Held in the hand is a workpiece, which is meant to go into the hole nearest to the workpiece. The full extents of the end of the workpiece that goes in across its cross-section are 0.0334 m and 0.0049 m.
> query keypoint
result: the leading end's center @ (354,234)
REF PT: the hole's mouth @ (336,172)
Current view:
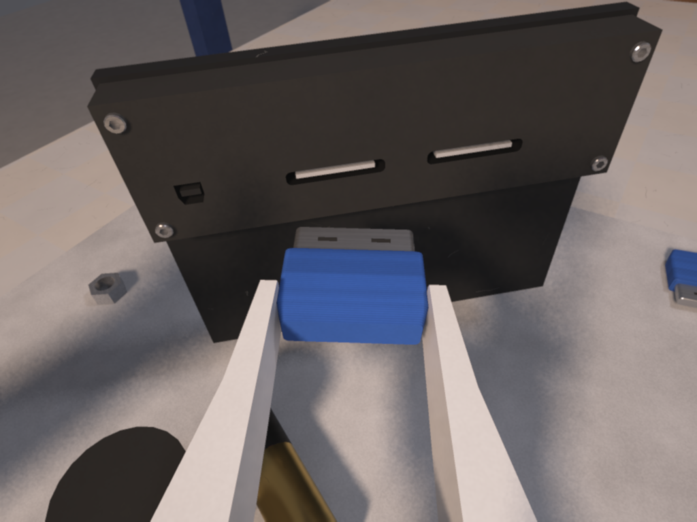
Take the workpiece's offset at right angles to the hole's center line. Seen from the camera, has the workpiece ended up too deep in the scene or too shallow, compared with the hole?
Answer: Too deep
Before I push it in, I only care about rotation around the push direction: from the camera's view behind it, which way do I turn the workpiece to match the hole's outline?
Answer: Counterclockwise
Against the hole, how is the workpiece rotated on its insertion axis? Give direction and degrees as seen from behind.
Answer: Clockwise 4°
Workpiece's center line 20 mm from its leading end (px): (352,287)
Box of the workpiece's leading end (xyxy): [296, 226, 412, 241]
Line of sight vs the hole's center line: 34 deg
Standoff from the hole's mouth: 31.5 mm
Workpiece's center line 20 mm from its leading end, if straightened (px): (367,284)
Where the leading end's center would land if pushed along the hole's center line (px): (338,173)
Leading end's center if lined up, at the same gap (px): (352,232)
